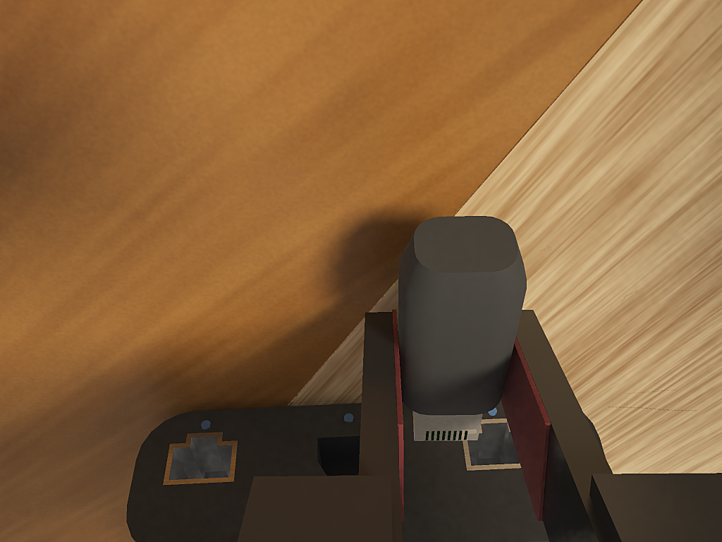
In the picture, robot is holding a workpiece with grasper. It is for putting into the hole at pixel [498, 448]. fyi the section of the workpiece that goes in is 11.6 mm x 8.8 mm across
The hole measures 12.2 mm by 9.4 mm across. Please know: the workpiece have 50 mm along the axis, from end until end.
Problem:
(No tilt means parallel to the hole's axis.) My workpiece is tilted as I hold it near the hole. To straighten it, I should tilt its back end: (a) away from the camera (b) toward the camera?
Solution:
a
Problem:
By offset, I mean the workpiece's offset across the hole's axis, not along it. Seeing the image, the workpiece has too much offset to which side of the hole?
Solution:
The left
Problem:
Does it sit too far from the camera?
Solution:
No.
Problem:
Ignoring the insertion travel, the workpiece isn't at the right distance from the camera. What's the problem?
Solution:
It's too close to the camera.
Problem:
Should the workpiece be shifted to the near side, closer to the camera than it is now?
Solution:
No
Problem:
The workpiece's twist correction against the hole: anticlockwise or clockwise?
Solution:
The twist correction is anticlockwise.
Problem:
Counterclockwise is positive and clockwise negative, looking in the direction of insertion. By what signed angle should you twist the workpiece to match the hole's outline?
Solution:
+2°
